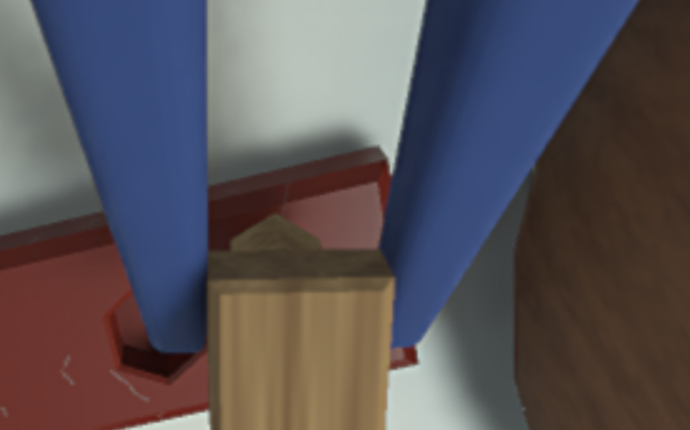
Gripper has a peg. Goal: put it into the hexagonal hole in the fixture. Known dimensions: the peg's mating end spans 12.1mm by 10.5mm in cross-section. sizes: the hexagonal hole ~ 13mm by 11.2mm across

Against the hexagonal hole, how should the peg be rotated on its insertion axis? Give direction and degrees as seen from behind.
Anticlockwise 12°

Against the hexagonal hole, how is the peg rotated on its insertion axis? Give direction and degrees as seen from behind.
Clockwise 12°

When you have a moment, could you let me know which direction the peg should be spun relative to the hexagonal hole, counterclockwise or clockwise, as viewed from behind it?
Counterclockwise

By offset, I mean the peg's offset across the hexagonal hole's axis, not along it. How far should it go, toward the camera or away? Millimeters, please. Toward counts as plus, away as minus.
-9.3 mm

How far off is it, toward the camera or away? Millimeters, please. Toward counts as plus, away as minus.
+9.3 mm

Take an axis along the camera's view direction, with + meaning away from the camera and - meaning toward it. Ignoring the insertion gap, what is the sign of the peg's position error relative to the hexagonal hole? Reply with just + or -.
-

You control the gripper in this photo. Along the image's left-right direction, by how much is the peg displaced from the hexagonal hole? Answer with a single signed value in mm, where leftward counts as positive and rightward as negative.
-15.2 mm
